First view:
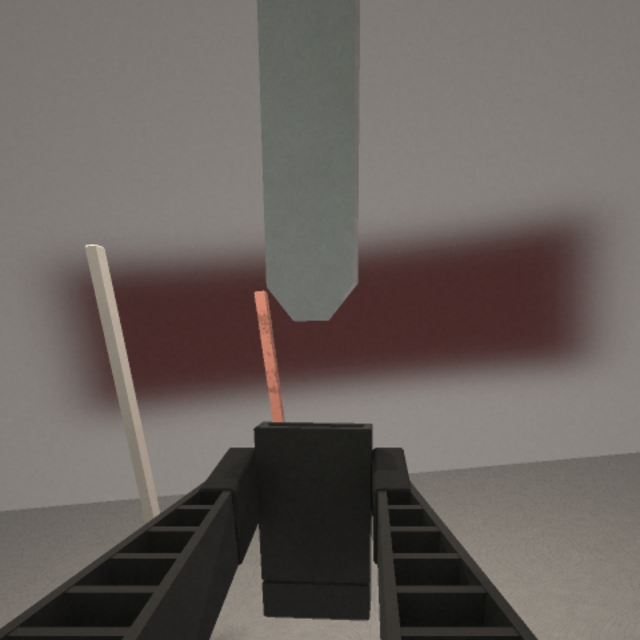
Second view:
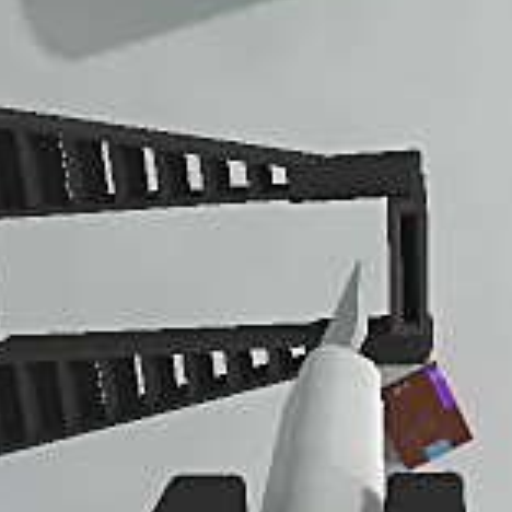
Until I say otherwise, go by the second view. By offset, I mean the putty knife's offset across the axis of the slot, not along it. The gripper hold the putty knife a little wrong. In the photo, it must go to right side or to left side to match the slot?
Right side
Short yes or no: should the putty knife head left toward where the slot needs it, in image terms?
No
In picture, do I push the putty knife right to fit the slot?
Yes
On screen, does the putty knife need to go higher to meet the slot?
Yes
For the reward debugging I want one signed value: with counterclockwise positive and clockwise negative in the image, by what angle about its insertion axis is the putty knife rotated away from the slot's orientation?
-26°
